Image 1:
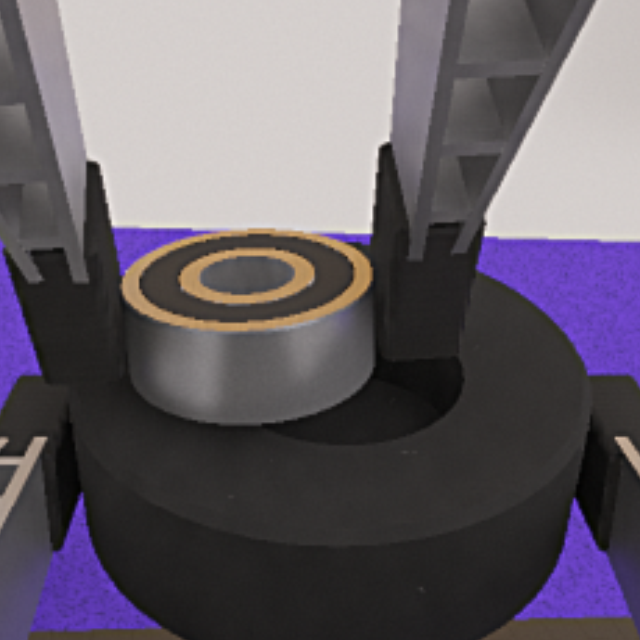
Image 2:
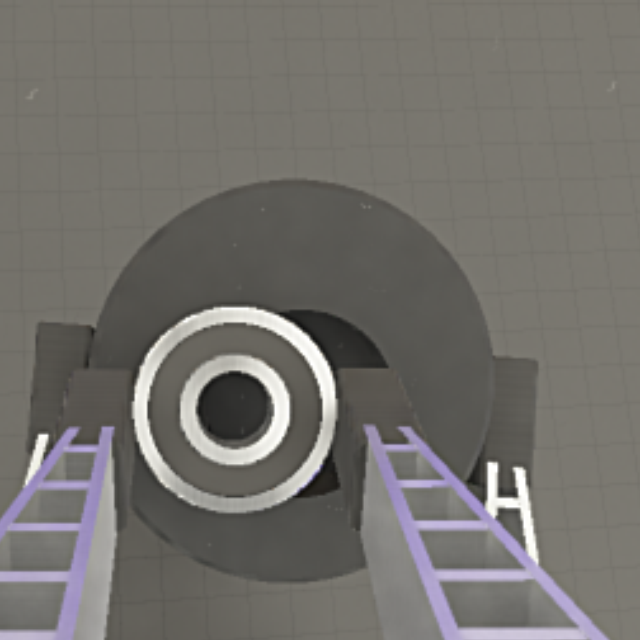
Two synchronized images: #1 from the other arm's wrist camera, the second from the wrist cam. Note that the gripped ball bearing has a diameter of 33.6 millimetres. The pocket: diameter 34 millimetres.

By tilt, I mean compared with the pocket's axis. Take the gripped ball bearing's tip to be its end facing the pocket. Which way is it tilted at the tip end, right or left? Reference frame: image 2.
right
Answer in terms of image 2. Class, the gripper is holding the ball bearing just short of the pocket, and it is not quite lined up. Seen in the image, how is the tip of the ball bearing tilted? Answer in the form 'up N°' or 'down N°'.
down 6°
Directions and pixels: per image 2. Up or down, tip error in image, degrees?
Down 6°
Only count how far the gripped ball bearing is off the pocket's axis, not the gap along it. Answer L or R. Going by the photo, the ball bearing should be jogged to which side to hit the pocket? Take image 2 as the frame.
R
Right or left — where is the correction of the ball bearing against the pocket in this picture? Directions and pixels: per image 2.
Right
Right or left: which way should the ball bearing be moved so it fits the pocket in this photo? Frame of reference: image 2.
right
